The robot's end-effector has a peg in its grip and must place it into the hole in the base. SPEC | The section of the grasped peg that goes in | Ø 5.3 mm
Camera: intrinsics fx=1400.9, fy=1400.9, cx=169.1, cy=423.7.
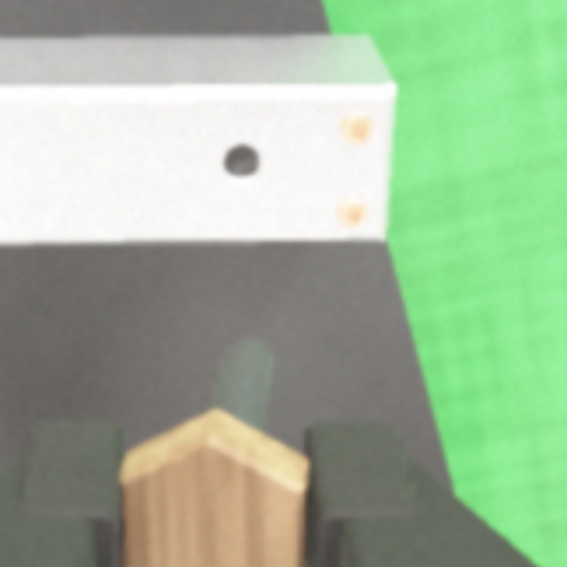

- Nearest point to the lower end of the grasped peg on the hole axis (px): (271, 378)
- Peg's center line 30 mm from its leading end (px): (214, 517)
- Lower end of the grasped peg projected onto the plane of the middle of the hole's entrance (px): (224, 150)
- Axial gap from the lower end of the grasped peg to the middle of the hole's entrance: 69.2 mm
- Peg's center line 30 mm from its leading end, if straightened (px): (265, 520)
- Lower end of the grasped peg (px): (248, 361)
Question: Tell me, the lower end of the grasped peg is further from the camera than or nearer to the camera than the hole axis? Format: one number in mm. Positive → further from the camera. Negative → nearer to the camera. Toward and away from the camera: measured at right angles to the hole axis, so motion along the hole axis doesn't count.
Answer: -2.2
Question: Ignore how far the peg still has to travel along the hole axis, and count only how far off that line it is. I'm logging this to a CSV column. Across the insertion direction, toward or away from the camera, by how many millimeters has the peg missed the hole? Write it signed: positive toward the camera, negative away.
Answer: 2.2
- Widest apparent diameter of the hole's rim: 38 px
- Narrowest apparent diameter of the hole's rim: 36 px
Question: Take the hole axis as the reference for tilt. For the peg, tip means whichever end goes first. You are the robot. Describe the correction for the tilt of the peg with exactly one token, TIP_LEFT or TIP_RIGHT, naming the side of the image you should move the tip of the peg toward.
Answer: TIP_LEFT
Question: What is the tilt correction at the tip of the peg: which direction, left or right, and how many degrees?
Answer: Left, 8°
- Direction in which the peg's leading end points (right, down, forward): [0.14, -0.48, 0.87]
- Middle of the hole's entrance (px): (241, 163)
